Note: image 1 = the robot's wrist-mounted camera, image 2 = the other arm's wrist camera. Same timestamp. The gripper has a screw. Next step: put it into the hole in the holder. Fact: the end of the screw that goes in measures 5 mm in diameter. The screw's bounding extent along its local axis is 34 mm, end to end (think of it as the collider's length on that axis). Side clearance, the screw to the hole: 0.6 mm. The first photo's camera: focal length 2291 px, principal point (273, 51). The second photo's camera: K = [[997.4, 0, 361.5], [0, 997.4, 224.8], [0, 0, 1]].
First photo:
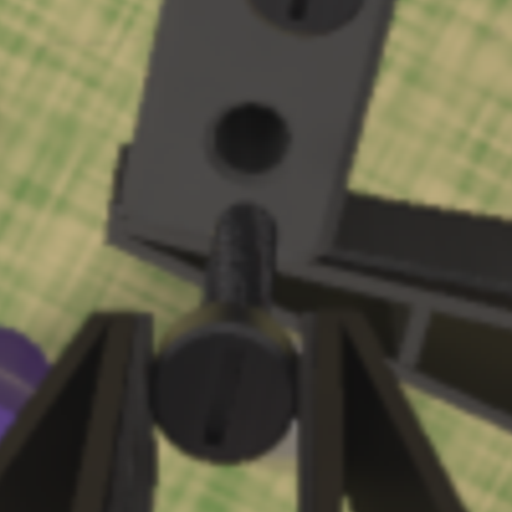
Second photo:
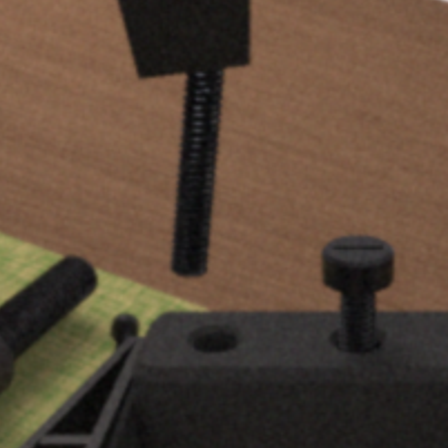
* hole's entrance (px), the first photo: (252, 142)
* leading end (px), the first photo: (246, 231)
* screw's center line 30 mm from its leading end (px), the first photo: (226, 373)
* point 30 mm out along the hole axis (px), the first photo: (237, 318)
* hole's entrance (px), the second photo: (215, 338)
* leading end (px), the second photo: (188, 270)
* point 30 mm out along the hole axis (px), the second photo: (201, 124)
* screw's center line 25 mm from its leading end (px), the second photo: (204, 82)
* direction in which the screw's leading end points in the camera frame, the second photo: [-0.14, 0.93, 0.35]
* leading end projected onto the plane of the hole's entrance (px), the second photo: (193, 340)
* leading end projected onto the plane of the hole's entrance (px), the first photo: (250, 175)

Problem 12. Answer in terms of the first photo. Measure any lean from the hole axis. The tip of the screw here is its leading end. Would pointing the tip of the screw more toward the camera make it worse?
No

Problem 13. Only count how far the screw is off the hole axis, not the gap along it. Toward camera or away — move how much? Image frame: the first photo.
2.9 mm toward the camera.

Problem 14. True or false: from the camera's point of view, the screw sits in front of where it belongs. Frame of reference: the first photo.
False

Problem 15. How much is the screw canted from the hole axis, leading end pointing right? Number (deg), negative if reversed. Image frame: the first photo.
1

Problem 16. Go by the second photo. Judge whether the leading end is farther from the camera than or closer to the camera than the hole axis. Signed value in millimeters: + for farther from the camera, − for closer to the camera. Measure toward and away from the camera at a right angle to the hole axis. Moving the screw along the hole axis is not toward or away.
0.0
